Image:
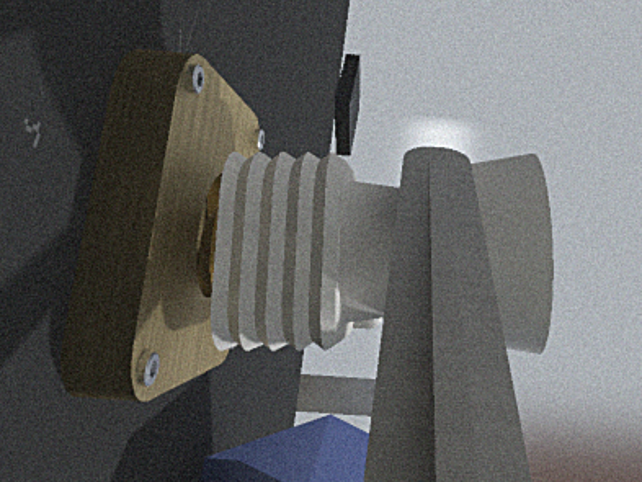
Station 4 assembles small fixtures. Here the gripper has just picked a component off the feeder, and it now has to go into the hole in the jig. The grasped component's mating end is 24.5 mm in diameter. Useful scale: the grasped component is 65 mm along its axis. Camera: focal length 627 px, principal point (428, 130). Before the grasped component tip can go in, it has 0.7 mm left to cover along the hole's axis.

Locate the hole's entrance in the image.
(218, 234)
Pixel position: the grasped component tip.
(211, 249)
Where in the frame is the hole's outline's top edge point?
(226, 173)
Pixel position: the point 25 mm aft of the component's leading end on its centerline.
(336, 250)
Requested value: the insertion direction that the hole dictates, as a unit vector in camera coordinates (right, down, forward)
[-1.00, -0.08, -0.03]
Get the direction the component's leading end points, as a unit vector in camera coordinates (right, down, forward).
[-1.00, -0.01, -0.01]
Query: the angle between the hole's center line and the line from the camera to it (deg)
74.0°
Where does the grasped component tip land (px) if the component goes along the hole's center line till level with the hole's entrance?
(208, 249)
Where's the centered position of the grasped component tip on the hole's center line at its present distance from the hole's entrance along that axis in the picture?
(221, 234)
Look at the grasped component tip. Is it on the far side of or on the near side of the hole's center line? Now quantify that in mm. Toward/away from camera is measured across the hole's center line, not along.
near side, 5.4 mm
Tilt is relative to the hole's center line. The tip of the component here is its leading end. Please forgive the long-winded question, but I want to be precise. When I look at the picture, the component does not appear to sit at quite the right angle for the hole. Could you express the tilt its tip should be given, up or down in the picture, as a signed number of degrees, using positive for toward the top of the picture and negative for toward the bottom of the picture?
+3.9°
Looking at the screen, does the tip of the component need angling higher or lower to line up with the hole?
Higher
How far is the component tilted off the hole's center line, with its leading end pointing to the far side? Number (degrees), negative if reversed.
2.0
